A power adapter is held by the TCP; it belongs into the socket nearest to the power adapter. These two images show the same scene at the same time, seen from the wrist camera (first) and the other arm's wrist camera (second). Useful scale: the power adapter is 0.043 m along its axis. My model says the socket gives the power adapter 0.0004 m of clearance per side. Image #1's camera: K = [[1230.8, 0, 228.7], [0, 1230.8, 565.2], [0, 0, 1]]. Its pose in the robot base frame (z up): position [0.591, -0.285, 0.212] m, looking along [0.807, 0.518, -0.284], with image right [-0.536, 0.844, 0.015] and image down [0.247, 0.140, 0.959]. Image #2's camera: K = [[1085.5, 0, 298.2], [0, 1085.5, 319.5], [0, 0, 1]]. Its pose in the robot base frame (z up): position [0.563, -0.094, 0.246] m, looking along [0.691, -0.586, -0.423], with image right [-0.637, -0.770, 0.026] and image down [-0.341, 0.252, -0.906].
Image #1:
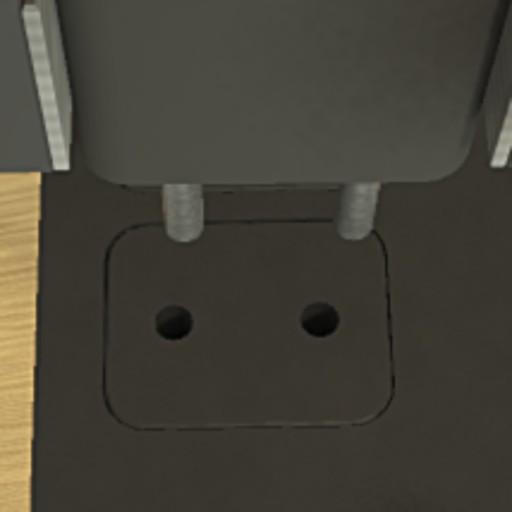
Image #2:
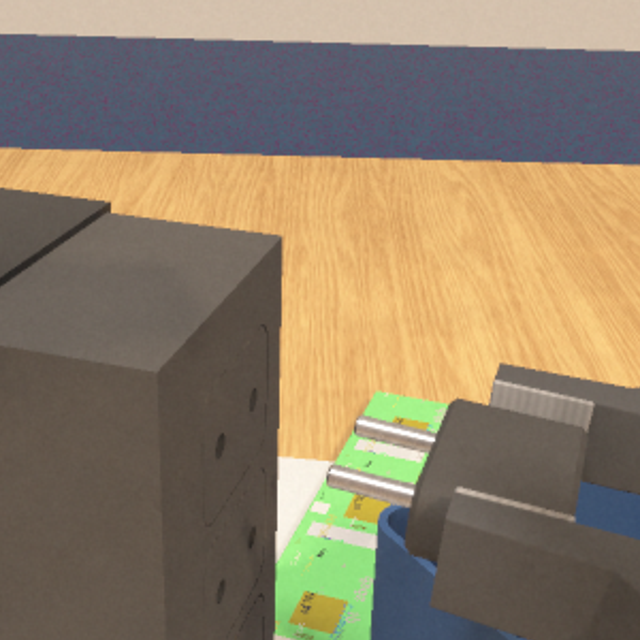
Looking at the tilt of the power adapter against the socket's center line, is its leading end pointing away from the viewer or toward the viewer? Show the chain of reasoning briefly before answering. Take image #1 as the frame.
Leading end at [268, 227]
30 mm back along its center line: [279, 25]
If it were straight, that would be at [272, 43]
The difference has a component of 18.0 px away from the viewer
At about 9.34 px/mm, that's 18.0 / 9.34 = 1.9 mm
Its rear end leans asin(1.9 / 30) = 4° that way, so its leading end points toward the viewer
Answer: Toward
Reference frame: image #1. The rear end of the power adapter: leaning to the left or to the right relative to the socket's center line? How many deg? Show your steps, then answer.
Leading end at [268, 227]
30 mm back along its center line: [279, 25]
If it were straight, that would be at [272, 43]
The difference has a component of 6.1 px to the right
At about 11.16 px/mm, that's 6.1 / 11.16 = 0.5 mm
Its rear end leans asin(0.5 / 30) = 1° that way, so its leading end points to the left
Answer: 1 deg right
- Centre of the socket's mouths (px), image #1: [246, 321]
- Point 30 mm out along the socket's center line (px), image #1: [245, 188]
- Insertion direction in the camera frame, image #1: [0.02, 0.28, 0.96]
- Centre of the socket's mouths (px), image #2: [237, 422]
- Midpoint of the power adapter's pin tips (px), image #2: [343, 448]
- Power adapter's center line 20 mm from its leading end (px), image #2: [446, 474]
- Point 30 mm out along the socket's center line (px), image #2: [386, 449]
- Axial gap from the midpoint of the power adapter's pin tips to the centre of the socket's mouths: 22.2 mm
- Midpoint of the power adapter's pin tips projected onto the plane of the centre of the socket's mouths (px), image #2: [232, 428]
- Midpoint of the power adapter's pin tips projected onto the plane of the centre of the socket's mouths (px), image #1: [266, 320]
